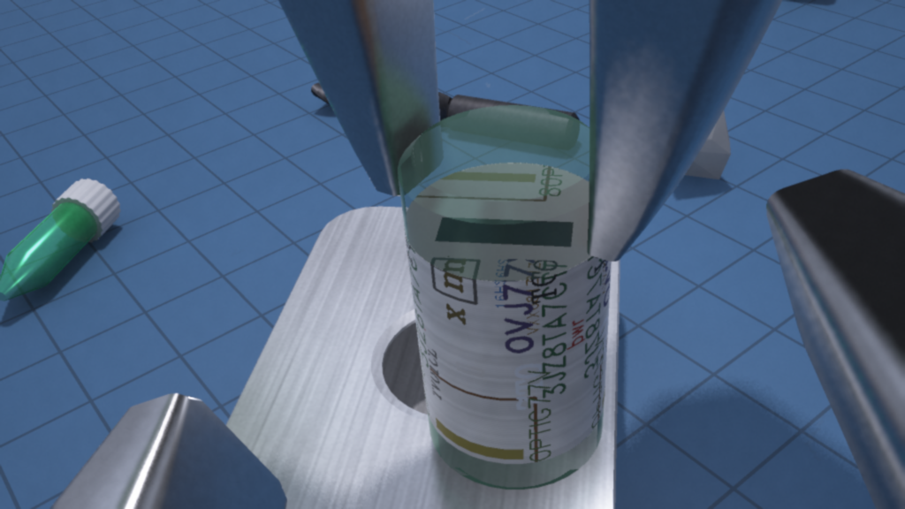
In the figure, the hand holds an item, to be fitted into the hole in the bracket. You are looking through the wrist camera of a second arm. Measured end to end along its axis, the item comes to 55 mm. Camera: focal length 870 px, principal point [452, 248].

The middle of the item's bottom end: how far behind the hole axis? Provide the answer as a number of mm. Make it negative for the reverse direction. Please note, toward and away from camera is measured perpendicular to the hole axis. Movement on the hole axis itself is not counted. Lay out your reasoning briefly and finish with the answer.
Leading end at [515, 427], hole at [461, 355]
Gap along the axis ≈ 1.3 mm
Pushed straight in, it lands at [515, 432]
Its miss has a component of 79.4 px toward the viewer
Scale that way ≈ 4.0 px/mm
Offset = 79.4 / 4.0 = 19.8 mm
Final answer: -19.8

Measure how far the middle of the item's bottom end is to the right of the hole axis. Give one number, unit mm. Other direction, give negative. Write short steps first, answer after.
Leading end at [515, 427], hole at [461, 355]
Gap along the axis ≈ 1.3 mm
Pushed straight in, it lands at [515, 432]
Its miss has a component of 49.1 px to the right
Scale that way ≈ 5.53 px/mm
Offset = 49.1 / 5.53 = 8.9 mm
Final answer: 8.9
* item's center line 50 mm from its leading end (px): [506, 178]
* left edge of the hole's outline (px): [381, 360]
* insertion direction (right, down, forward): [0.07, 0.80, 0.59]
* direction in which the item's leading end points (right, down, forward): [0.07, 0.80, 0.59]
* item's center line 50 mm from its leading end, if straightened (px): [506, 177]
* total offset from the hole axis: 21.7 mm
